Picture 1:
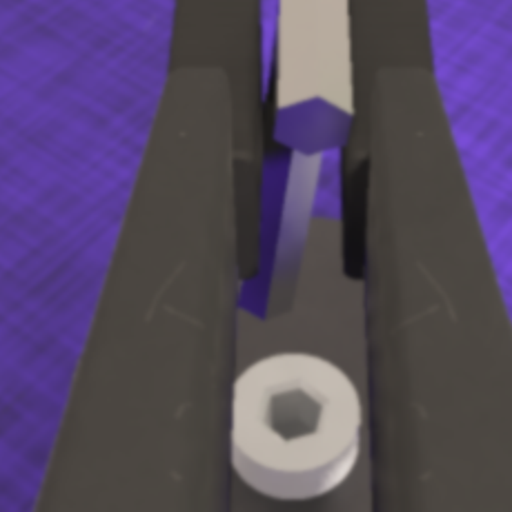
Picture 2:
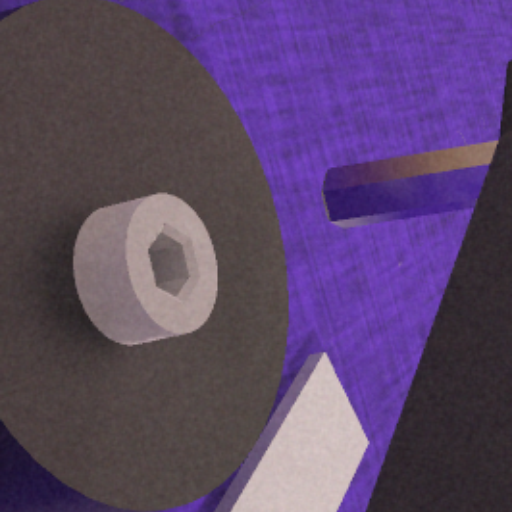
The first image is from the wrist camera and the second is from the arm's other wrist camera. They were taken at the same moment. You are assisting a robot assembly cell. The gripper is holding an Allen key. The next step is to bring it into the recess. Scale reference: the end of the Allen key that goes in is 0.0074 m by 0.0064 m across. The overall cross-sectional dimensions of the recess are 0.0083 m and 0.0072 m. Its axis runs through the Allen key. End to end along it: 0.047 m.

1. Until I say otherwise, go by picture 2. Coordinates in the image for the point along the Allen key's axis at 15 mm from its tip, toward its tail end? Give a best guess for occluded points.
(456, 179)
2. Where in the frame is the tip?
(332, 199)
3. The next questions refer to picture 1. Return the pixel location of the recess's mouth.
(292, 410)
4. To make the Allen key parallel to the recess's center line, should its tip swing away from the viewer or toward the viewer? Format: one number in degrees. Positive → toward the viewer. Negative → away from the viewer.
-1.5
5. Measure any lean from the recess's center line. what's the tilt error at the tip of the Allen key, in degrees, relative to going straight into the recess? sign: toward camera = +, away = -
+1.5°
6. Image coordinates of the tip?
(264, 298)
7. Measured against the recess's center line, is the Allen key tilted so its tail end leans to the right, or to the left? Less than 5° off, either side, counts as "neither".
Right
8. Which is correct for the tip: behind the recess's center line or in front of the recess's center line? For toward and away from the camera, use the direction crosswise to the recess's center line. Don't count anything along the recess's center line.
Behind
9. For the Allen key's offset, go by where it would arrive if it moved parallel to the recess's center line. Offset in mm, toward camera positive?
-1.1 mm
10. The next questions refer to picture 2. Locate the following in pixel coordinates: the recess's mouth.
(174, 263)
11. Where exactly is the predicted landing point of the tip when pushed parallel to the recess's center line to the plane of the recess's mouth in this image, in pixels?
(161, 240)
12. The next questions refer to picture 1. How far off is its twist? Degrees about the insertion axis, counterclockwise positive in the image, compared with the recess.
+12.8
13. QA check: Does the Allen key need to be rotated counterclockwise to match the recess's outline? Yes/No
No
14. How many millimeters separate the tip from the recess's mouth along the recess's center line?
23.1 mm
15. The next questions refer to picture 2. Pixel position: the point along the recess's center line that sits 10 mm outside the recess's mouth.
(246, 246)
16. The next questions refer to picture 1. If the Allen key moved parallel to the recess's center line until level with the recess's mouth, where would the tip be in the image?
(268, 403)
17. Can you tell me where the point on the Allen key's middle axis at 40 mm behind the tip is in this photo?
(307, 42)
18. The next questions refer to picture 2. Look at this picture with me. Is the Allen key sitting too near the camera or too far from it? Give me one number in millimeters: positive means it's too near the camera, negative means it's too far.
+1.4 mm
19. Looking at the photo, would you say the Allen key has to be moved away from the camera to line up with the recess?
Yes
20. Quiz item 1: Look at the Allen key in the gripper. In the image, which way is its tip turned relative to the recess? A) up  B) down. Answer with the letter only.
A
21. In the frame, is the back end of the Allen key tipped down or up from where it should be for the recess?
down
